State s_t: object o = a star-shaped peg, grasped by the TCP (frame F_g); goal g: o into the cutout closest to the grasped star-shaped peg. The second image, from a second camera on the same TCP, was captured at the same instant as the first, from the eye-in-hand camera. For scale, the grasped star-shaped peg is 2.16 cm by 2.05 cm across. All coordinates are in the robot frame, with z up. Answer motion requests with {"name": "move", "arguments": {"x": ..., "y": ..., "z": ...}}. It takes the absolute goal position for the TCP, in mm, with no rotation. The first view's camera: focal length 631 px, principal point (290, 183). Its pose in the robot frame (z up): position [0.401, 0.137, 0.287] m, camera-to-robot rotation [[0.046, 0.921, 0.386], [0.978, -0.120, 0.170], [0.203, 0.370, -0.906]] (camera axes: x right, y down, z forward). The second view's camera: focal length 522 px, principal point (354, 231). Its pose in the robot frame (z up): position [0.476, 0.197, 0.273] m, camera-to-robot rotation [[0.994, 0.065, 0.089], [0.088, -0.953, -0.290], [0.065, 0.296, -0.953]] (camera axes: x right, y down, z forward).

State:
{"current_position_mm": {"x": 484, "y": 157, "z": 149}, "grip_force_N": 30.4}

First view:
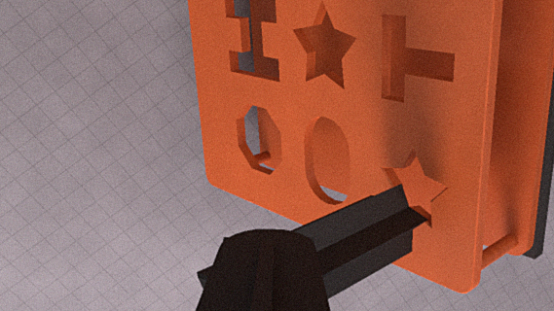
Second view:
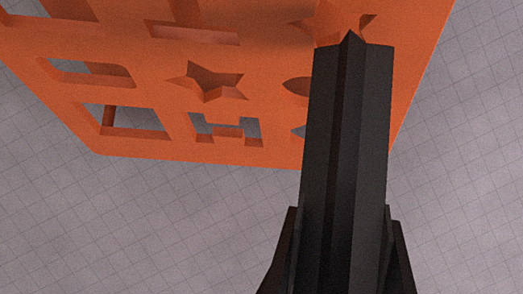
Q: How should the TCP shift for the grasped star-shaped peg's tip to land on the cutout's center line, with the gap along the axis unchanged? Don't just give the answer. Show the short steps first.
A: Now at {"x": 484, "y": 157, "z": 149}
Move by {"x": -6, "y": 0, "z": -1}
x: 484 - 6 = 478
y: 157 + 0 = 157
z: 149 - 1 = 148
Final answer: {"name": "move", "arguments": {"x": 478, "y": 157, "z": 148}}
